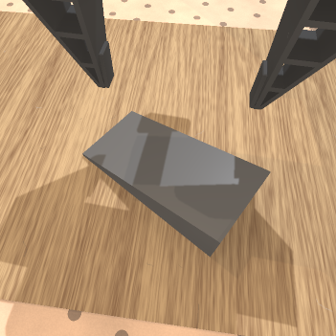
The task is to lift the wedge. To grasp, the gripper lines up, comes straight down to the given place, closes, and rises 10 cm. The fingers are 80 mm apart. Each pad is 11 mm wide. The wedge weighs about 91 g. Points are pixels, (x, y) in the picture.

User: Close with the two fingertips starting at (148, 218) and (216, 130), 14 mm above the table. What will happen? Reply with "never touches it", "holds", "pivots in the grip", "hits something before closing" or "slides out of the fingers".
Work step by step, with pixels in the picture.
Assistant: Way in: clear.
The fingers overlap it by 9 mm from their tips.
Width at the pads: 53 mm
Once gripped, the pads press on it head-on.
Weight: about 91 g
Center of mass: (183, 179), 2 mm horizontally from the middle of where it's gripped
The pads can hold that.
Answer: holds
